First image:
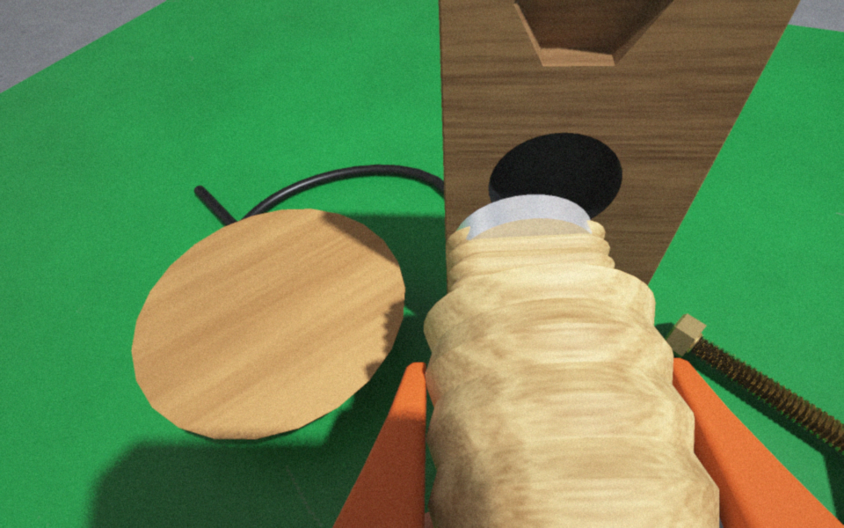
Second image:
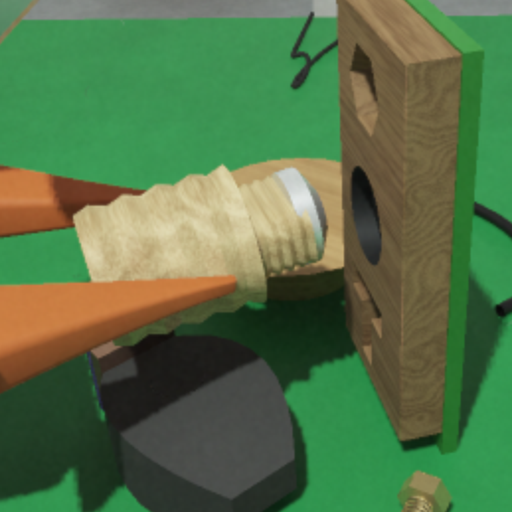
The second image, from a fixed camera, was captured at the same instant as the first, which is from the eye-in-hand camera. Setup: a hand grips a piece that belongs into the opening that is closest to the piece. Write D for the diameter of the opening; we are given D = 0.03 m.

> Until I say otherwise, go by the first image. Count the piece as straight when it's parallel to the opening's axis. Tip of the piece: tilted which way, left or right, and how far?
5° to the left
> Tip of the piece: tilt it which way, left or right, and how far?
5° to the right
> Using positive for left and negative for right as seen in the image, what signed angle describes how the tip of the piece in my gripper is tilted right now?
5°
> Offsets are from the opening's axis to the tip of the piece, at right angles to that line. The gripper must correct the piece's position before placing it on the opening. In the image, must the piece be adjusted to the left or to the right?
To the right
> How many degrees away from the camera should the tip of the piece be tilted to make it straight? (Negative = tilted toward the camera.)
6°
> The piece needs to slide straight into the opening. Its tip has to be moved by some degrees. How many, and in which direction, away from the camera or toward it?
6 degrees, away from the camera.
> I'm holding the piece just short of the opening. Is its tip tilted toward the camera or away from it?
Toward the camera.
